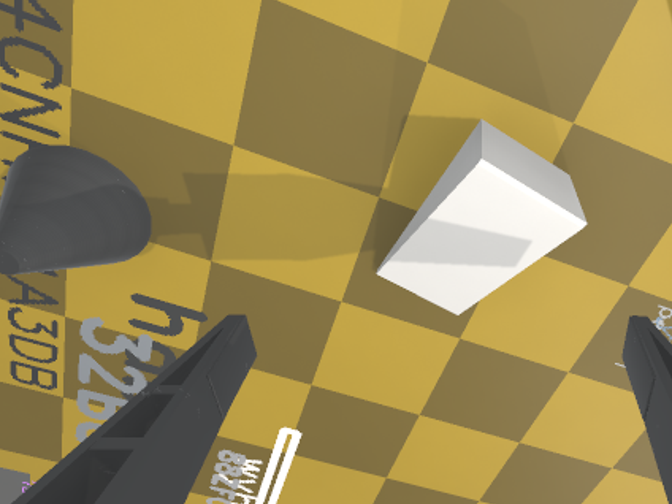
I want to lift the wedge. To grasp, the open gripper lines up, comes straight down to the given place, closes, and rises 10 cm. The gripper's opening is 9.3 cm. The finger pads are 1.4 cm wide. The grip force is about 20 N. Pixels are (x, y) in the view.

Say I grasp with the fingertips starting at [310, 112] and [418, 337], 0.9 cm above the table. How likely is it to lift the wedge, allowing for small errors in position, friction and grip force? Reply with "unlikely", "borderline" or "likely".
unlikely
